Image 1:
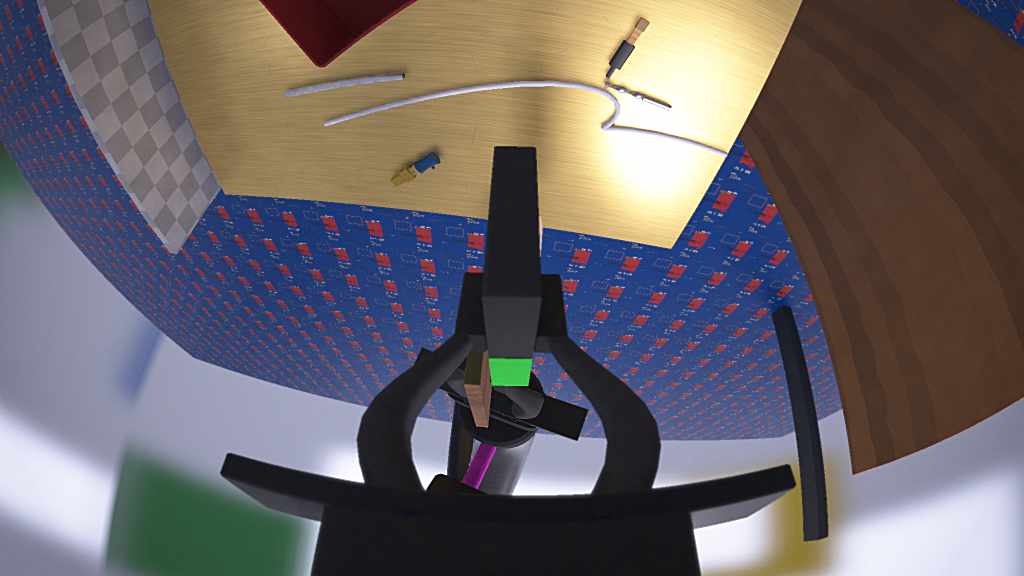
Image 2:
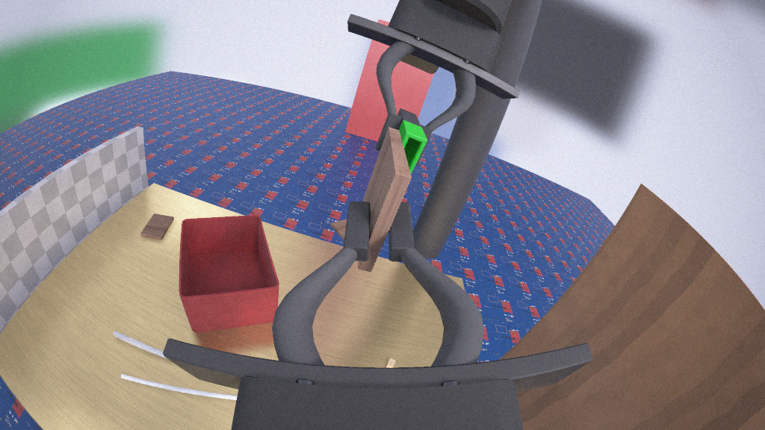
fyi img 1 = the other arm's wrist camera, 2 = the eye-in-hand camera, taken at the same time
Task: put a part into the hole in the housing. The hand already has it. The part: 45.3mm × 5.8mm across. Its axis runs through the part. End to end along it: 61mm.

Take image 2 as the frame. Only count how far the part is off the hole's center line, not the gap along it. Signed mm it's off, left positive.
9.9 mm

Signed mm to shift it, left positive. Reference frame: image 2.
-9.9 mm

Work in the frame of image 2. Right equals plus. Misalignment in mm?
-9.9 mm

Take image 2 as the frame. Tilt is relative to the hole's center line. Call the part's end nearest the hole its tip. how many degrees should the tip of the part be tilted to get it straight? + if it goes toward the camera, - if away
+2°

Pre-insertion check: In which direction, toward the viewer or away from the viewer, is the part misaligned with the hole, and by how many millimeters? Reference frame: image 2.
Toward the viewer, 7.8 mm

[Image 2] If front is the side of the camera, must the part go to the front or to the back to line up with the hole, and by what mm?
To the back, 7.8 mm.

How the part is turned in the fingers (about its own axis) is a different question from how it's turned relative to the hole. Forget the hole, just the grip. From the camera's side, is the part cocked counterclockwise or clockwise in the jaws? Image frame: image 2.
clockwise

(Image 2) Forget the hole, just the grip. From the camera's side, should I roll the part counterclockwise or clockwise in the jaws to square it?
counterclockwise

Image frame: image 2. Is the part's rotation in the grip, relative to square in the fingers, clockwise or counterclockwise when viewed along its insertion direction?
Clockwise

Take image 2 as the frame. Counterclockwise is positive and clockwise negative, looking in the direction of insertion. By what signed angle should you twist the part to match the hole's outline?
-3°

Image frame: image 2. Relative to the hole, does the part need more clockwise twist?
Yes.
